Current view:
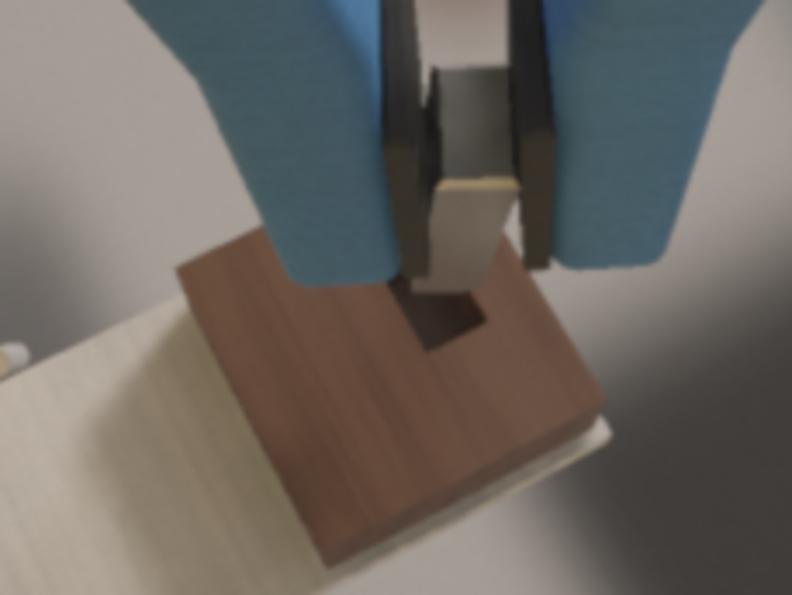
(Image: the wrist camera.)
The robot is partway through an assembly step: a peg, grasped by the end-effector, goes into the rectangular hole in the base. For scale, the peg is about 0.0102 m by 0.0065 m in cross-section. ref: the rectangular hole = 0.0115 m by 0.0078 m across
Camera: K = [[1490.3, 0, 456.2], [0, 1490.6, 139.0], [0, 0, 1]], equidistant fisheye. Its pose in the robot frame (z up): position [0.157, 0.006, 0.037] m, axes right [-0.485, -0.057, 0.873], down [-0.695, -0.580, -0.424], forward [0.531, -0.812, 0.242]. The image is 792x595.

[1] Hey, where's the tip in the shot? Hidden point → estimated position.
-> (444, 243)

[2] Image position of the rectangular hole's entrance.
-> (431, 294)

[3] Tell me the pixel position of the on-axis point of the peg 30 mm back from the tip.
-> (468, 151)

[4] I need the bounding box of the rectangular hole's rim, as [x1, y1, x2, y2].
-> [376, 236, 488, 354]

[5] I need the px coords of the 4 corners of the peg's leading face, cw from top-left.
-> (416, 201), (468, 200), (472, 286), (419, 288)

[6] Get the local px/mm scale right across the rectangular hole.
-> 9.0

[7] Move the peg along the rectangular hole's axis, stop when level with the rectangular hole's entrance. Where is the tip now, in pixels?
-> (439, 296)

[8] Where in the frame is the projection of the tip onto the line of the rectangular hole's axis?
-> (435, 242)

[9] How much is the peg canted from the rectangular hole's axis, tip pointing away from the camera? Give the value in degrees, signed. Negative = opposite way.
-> 7.0

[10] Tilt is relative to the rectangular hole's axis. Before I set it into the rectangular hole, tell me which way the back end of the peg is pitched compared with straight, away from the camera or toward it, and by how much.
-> Toward the camera by 7.0°

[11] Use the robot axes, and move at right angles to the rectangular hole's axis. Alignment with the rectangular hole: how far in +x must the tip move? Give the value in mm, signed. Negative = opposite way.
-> 0.5

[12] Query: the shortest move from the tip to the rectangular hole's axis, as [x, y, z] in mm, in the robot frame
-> [0.5, 0.1, -0.7]

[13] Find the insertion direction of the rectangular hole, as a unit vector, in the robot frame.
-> [0.19, -0.98, 0.00]

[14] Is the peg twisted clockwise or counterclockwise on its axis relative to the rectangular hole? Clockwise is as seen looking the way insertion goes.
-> clockwise

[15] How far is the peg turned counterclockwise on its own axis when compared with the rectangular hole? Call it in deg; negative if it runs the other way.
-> -26.4

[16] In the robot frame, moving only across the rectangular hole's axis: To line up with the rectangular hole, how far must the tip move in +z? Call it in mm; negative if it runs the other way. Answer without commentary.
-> -0.7

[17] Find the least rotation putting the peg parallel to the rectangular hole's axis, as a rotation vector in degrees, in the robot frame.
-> [2, 0, -7]

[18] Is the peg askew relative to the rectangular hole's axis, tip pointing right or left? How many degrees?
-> left, 2.5°

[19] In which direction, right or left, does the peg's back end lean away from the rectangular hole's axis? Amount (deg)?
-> right, 2.5°
